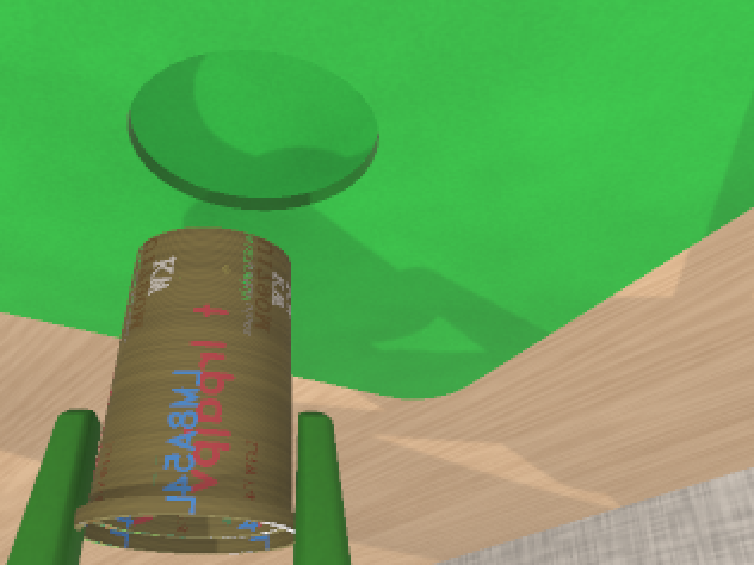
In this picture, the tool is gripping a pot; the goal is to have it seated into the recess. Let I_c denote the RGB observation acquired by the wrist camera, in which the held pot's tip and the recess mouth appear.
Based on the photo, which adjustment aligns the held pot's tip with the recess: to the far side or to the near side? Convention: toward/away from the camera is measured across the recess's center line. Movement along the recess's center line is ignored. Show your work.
Tip at (214,263), recess at (254,139)
Gap along the axis ≈ 10.9 mm
Pushed straight in, it lands at (220,205)
Its miss has a component of 69.1 px to the far side
Scale that way ≈ 3.92 px/mm
Offset = 69.1 / 3.92 = 17.6 mm
Answer: near side
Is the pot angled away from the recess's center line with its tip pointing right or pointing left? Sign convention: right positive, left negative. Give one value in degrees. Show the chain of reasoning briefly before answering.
Tip at (214,263)
30 mm back along its center line: (196,462)
If it were straight, that would be at (194,456)
The difference has a component of 1.9 px right
At about 7.52 px/mm, that's 1.9 / 7.52 = 0.3 mm
Its back end leans asin(0.3 / 30) = 1° that way, so its tip points left
Answer: -1
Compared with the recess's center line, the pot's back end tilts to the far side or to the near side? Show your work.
If it were straight, the pot would be seen about 59° from end-on
It's seen about 64° from end-on
Its back end leans 64 - 59 = 5° to the far side, so its tip points to the near side
Answer: far side
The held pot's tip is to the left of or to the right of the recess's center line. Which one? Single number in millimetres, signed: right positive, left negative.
-4.2
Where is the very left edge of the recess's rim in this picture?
(127,127)
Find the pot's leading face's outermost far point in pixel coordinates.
(212,295)
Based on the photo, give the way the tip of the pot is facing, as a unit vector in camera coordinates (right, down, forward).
[0.01, -0.86, 0.52]
